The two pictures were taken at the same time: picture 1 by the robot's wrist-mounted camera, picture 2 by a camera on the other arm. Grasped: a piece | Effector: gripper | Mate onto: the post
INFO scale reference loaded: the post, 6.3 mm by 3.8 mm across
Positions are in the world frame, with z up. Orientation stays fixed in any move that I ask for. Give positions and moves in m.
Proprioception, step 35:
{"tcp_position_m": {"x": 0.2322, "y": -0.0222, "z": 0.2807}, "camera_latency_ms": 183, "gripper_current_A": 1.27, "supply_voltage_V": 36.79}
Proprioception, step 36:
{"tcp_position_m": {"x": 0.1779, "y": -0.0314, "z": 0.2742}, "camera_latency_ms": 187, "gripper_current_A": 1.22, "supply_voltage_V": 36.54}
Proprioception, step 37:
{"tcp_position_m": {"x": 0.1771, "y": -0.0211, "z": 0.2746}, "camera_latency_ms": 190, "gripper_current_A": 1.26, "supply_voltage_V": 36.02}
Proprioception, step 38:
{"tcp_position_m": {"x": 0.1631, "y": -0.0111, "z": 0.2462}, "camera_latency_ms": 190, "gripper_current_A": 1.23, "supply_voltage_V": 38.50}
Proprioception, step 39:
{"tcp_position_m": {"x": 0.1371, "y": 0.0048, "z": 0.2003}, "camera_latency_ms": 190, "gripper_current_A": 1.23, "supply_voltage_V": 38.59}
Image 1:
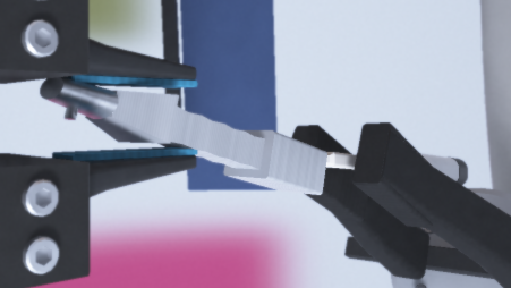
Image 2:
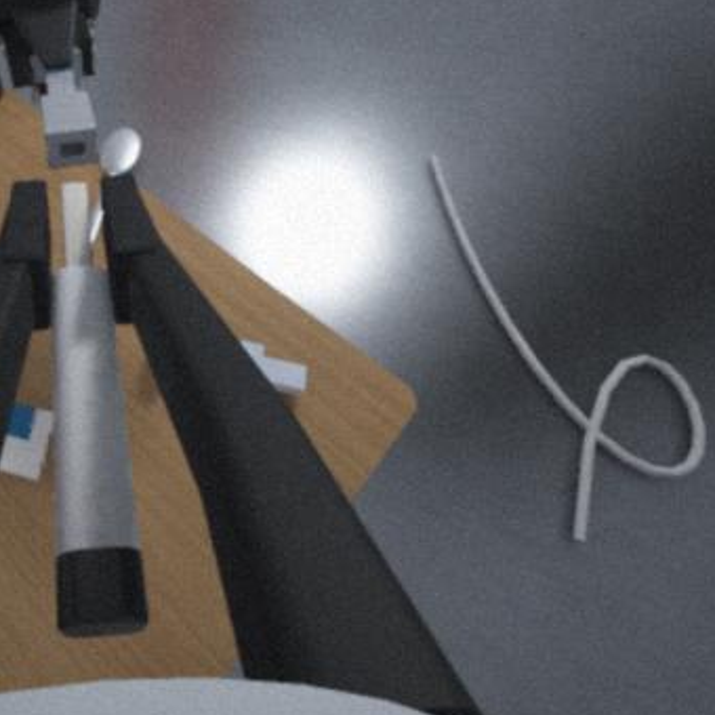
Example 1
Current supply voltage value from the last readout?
38.59 V
